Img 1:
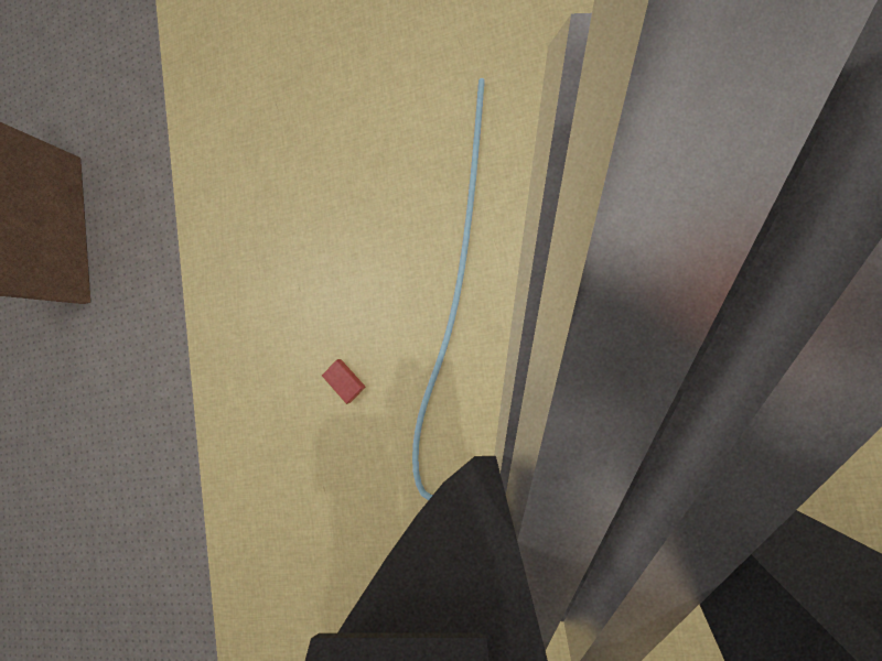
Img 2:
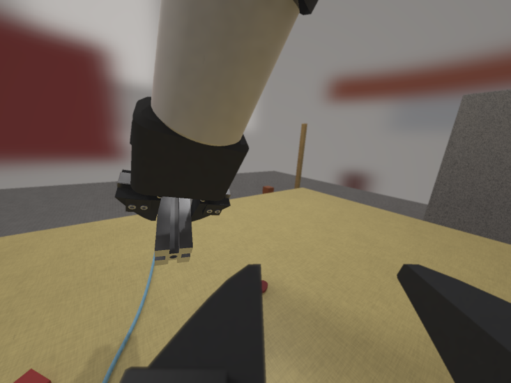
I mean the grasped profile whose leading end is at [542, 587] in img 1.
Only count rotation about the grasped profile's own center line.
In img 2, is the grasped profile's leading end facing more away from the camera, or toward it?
Toward
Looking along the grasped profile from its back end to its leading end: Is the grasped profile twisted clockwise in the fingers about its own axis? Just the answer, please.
Yes
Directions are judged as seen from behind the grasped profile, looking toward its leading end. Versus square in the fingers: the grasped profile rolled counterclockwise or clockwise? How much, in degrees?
5 degrees clockwise
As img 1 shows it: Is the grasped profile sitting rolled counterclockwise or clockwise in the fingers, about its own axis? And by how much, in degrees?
5 degrees clockwise
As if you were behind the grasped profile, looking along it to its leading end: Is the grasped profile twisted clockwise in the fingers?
Yes
